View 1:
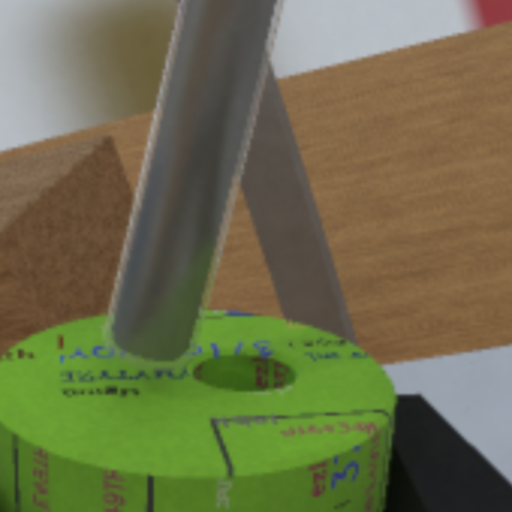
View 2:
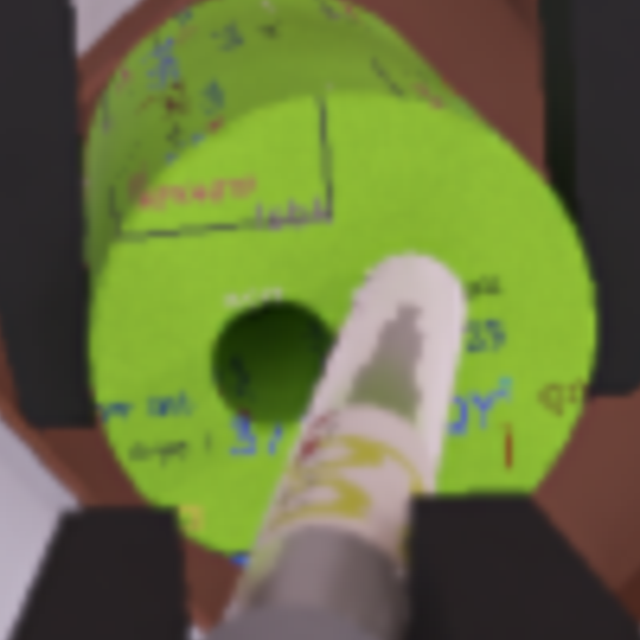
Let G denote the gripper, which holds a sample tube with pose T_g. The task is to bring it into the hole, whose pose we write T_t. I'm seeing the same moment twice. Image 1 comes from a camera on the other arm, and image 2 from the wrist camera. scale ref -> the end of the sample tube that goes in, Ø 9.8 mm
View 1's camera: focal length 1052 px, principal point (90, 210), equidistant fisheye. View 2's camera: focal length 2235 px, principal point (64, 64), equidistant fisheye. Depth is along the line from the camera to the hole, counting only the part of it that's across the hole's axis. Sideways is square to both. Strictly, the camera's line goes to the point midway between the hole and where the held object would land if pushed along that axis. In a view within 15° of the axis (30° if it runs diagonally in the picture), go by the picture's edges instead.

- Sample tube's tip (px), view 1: (146, 352)
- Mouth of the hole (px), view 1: (245, 368)
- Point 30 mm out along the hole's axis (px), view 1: (254, 102)
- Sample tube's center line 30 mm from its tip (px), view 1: (215, 74)
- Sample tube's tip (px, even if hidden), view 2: (410, 306)
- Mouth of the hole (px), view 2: (276, 366)
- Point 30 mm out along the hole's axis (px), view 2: (311, 479)
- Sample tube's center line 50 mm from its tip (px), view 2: (356, 491)
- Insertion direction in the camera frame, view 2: [0.00, -0.16, 0.99]
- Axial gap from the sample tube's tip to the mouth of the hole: 4.5 mm
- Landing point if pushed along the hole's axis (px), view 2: (403, 293)
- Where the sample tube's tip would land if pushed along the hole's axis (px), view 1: (146, 391)

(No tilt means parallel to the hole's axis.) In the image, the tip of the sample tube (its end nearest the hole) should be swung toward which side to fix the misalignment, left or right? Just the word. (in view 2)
left

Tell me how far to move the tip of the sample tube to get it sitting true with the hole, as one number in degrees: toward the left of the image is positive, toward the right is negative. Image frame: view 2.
11°

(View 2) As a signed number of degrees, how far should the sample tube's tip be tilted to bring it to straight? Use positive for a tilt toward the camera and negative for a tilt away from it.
+6°

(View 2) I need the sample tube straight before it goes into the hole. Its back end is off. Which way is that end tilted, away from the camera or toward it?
Toward the camera.

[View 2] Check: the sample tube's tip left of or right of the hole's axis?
Right

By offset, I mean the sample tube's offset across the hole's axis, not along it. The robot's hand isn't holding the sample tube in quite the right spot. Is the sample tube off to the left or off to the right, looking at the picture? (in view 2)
It's off to the right.
